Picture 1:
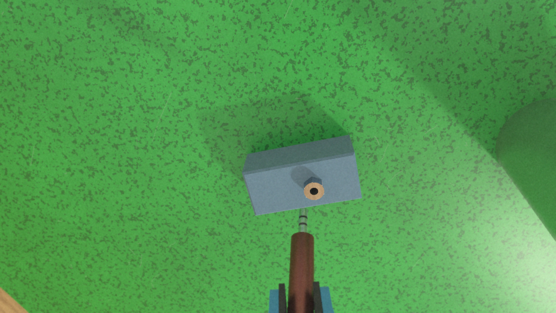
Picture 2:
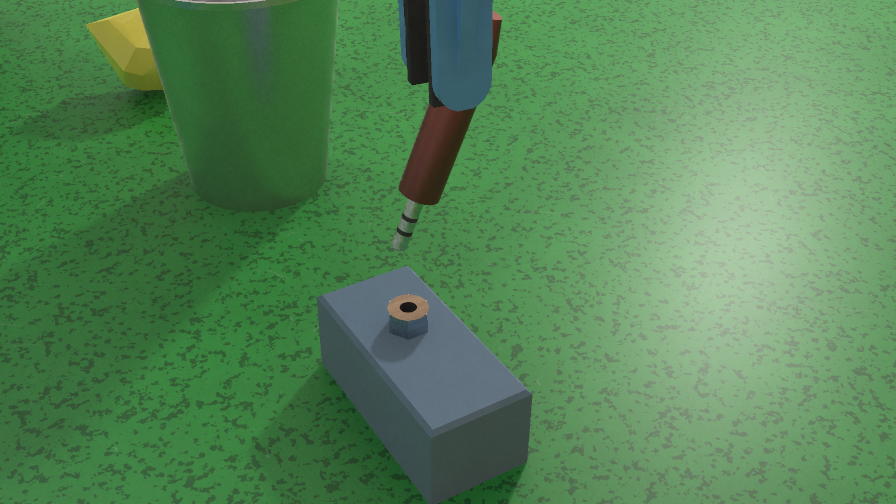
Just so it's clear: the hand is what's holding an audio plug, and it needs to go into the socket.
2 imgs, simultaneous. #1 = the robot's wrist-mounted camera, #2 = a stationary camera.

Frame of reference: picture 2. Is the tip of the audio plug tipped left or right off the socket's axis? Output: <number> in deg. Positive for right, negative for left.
-19
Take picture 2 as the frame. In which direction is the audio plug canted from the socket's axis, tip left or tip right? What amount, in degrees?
Left, 19°
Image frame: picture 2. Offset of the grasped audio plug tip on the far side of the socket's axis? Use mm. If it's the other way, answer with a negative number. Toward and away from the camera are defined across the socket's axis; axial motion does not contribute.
-6.1
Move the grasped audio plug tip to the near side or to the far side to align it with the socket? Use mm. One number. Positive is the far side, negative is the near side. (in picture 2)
+6.1
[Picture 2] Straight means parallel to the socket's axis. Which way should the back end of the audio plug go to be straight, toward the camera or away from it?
Toward the camera, by 4°.
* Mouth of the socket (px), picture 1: (314, 191)
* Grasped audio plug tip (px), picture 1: (303, 209)
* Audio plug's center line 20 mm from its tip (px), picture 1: (302, 251)
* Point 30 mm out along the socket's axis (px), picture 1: (316, 229)
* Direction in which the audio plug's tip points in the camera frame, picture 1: [0.07, -0.71, 0.70]
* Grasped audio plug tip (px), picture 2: (398, 248)
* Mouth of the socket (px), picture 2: (408, 307)
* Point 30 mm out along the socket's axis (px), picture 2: (406, 197)
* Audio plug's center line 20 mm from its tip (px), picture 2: (428, 168)
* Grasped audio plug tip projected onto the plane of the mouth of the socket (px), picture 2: (399, 324)
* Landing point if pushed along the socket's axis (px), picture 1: (303, 184)
